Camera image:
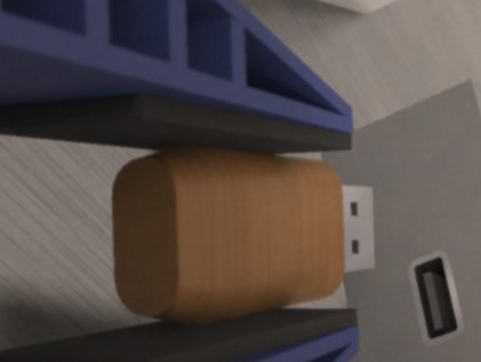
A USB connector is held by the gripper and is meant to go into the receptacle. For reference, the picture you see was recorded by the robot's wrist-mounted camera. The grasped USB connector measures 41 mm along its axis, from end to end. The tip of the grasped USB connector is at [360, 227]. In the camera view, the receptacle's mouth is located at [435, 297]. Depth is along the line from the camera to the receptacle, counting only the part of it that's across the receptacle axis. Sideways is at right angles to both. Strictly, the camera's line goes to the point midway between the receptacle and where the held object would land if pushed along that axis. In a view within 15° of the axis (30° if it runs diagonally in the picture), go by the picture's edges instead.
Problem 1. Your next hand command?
Swing the USB connector's tail end 14.9 deg toward the top of the picture and 10.8 deg away from the viewer, pivoting on its tip. Twist it 19.8 deg anticlockwise, as seen from its tail end. Shift the USB connector 0.5 cm toward the bottom of the picture and 0.9 cm toward the viewer. Then guide it straight in.
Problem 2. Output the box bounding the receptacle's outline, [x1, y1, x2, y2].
[413, 255, 458, 340]
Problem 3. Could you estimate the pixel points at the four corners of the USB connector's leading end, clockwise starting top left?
[345, 187], [373, 186], [375, 267], [348, 268]
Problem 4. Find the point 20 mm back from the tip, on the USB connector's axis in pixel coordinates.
[278, 231]
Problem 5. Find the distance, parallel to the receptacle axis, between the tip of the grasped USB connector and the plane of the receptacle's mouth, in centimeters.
1.3 cm
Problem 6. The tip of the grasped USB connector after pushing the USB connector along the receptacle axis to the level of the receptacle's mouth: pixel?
[404, 250]
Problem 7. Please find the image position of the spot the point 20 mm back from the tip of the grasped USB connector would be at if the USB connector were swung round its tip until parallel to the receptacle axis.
[273, 181]
